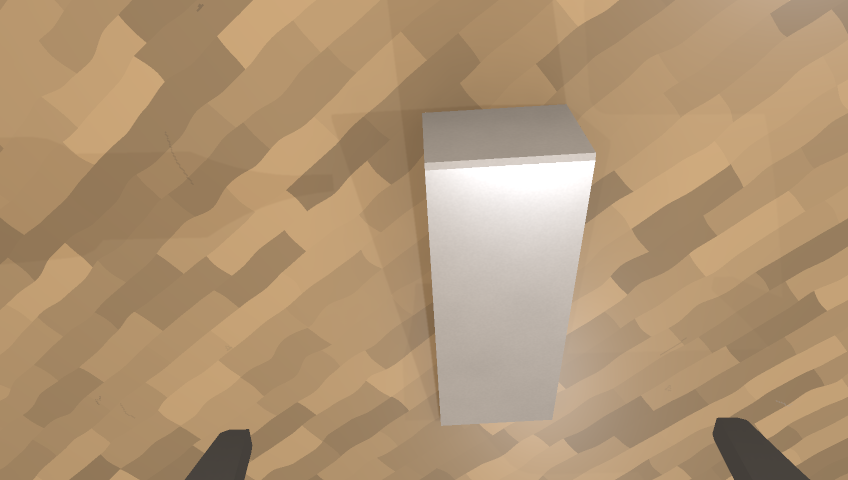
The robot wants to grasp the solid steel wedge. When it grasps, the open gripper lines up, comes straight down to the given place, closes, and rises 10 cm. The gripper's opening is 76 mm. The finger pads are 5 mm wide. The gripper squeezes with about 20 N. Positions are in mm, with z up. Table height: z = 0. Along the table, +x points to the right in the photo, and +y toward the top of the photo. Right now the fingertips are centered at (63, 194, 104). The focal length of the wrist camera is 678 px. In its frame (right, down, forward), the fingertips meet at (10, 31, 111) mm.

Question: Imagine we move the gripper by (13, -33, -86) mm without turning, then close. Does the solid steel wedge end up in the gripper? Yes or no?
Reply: Yes
